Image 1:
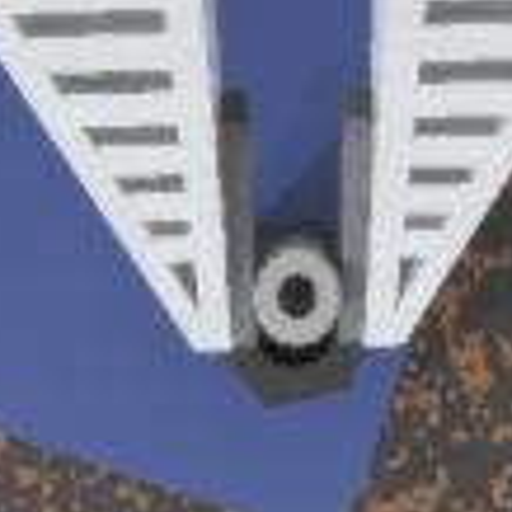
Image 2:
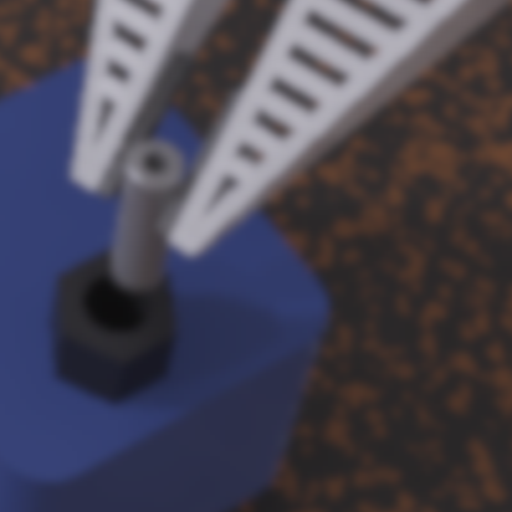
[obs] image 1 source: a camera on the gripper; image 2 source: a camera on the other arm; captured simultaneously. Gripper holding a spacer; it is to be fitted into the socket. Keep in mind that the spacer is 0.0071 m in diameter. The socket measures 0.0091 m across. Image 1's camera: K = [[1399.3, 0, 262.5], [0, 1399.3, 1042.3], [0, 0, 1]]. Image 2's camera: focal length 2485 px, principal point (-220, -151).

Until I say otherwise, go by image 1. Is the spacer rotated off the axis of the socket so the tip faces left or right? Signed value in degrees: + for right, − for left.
1.4

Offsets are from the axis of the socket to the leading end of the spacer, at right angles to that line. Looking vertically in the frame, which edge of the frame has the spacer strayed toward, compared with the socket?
The top edge

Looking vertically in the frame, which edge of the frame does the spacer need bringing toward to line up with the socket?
The bottom edge

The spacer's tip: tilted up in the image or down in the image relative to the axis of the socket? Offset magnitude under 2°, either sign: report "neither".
neither

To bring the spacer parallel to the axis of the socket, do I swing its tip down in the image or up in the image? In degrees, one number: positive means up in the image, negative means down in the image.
0.0

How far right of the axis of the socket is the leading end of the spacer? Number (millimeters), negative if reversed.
0.2

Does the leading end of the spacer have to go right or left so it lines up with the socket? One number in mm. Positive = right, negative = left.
-0.2
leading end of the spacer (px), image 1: (297, 279)
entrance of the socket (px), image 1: (293, 318)
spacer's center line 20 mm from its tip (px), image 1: (297, 293)
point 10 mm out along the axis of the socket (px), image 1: (296, 326)
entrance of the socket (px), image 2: (116, 303)
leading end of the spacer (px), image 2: (138, 266)
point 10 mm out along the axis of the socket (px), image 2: (124, 264)
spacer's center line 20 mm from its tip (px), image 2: (152, 181)
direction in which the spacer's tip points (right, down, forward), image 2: [0.02, 0.66, 0.75]
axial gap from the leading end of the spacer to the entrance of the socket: 5.0 mm
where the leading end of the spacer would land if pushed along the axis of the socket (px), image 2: (134, 286)
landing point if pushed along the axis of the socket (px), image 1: (296, 276)
